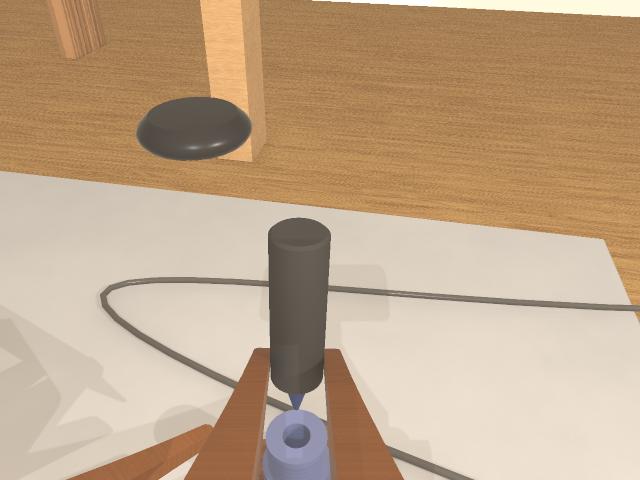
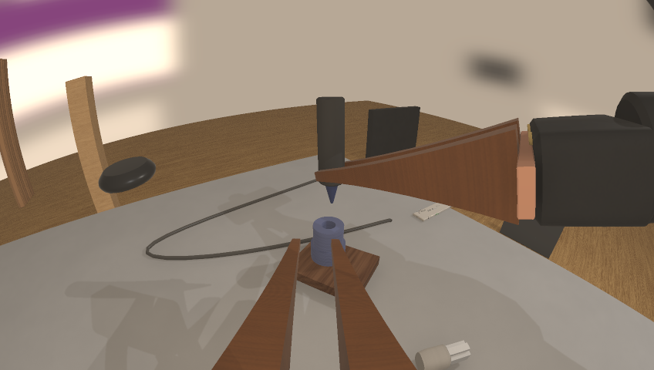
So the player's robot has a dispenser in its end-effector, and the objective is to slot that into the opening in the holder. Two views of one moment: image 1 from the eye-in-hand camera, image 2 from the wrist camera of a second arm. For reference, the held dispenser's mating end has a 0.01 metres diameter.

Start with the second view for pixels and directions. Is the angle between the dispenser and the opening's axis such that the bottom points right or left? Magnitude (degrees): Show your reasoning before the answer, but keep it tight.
Bottom at (331, 202)
50 mm back along its center line: (330, 132)
If it were straight, that would be at (333, 133)
The difference has a component of 2.6 px left
At about 1.58 px/mm, that's 2.6 / 1.58 = 1.6 mm
Its back end leans asin(1.6 / 50) = 2° that way, so its bottom points right
So: 2 deg right
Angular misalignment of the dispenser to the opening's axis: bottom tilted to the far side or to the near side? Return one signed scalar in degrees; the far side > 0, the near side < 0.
-4
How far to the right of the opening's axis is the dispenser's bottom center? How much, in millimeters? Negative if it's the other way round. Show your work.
Bottom at (331, 202), opening at (328, 224)
Gap along the axis ≈ 20.0 mm
Pushed straight in, it lands at (331, 226)
Its miss has a component of 2.7 px right
Scale that way ≈ 1.34 px/mm
Offset = 2.7 / 1.34 = 2.0 mm
So: 2.0
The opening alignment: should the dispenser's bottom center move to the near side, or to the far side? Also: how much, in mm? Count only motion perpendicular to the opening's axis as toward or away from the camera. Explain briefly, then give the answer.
The second view: bottom at (331, 202), opening at (328, 224)
The first view: bottom at (296, 408), opening at (296, 435)
Let g be the gap along the axis, d the offset away from the second view's camera, and s the offset to the right in the second view
s ≈ 2.0 mm
In the second view it looks 15.6 mm out along the axis: 0.82 g + 0.57 d = 15.6
In the first view it looks 0.2 mm across the axis (right is positive): 0.79 d + 0.62 s = 0.2
Solving: g = 19.9 mm, d = -1.3 mm
So: 1.3 mm to the far side
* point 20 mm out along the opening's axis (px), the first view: (295, 402)
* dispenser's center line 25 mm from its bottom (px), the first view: (297, 356)
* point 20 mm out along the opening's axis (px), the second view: (329, 201)
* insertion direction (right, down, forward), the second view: [-0.01, 0.90, 0.44]
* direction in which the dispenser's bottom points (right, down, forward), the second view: [0.02, 0.92, 0.38]
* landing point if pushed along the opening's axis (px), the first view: (297, 441)
